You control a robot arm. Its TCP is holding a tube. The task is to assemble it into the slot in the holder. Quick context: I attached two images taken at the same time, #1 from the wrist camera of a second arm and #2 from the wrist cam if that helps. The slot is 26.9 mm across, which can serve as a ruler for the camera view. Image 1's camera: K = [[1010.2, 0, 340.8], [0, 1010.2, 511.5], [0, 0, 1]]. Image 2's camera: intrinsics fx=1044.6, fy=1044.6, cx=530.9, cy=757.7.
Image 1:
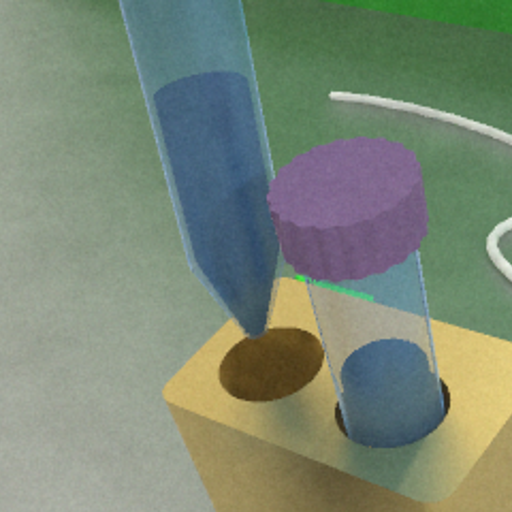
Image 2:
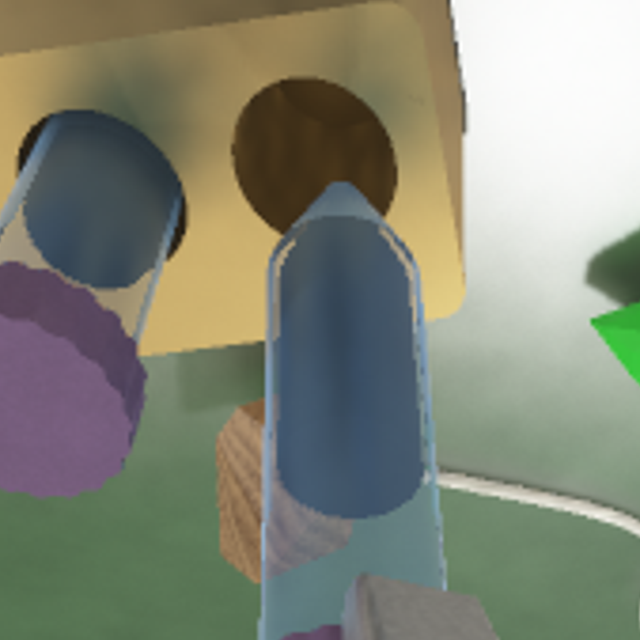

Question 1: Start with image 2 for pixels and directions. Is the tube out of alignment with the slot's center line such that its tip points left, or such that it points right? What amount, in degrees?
6° left
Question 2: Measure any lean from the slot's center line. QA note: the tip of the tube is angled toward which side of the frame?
Left
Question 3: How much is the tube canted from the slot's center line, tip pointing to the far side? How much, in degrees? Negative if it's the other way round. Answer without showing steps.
-7
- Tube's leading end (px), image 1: (255, 332)
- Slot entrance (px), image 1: (271, 363)
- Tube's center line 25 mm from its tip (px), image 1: (234, 238)
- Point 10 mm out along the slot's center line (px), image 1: (260, 332)
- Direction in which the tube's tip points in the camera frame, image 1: [0.14, 0.74, 0.66]
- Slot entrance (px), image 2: (315, 167)
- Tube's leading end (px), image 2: (342, 198)
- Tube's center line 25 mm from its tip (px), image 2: (345, 302)
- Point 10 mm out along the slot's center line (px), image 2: (310, 197)
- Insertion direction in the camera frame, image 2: [-0.04, -0.81, 0.59]
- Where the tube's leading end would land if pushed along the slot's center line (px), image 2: (345, 178)
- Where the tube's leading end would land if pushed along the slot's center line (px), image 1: (262, 352)
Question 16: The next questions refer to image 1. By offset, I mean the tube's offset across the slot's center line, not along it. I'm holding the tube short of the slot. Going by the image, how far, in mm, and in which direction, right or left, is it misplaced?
1.1 mm, left
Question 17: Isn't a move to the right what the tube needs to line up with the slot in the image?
Yes
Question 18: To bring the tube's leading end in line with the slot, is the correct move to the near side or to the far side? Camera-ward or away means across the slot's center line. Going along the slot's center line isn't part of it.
Near side
